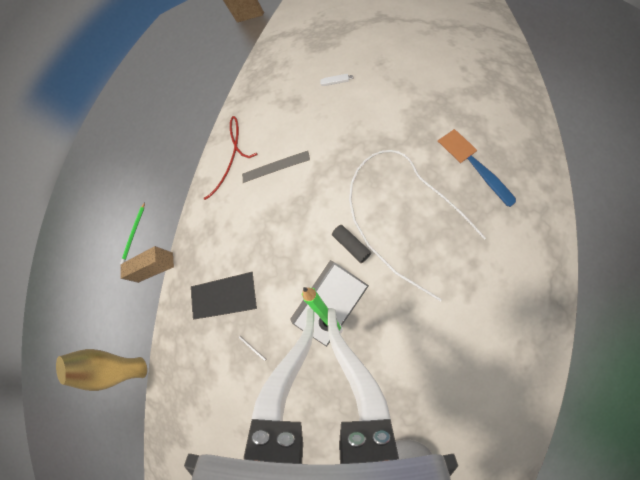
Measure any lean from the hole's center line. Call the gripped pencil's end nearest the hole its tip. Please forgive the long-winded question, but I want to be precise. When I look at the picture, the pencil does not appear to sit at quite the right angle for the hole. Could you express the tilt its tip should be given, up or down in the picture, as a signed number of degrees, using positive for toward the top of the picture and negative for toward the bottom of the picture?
+20°
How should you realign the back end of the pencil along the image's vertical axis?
Tilt it down
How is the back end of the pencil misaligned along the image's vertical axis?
Tilted up
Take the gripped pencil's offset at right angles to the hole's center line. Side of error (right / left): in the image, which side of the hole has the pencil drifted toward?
Right
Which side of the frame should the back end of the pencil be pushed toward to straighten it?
Right
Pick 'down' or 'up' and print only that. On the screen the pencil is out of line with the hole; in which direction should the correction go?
up
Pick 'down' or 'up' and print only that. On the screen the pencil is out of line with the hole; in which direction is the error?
down
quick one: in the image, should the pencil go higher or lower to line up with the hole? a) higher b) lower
a
